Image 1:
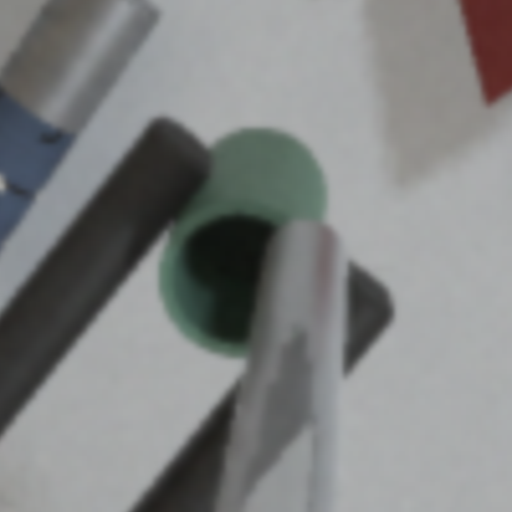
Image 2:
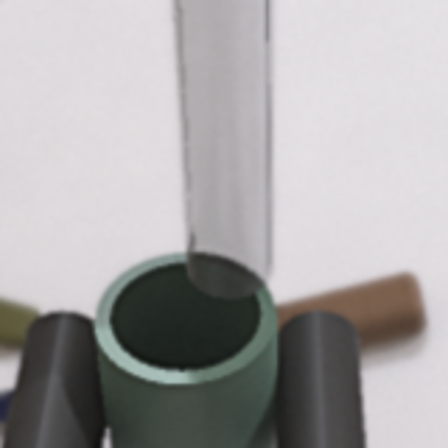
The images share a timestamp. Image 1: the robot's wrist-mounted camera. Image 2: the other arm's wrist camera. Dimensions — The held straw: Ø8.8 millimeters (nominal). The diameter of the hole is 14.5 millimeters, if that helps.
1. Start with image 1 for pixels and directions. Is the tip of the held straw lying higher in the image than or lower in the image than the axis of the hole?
higher
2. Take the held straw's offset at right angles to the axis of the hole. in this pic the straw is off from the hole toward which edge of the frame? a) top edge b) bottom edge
a
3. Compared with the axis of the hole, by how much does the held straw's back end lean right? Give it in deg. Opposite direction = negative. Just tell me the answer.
0
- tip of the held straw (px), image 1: (306, 259)
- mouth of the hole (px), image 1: (239, 279)
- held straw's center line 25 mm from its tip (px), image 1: (300, 316)
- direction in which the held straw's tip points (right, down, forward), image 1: [-0.03, -0.29, 0.96]
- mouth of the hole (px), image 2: (185, 314)
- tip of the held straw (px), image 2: (230, 266)
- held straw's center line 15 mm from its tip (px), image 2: (227, 149)
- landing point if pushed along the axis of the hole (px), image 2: (230, 267)
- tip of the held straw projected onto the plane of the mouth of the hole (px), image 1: (306, 258)
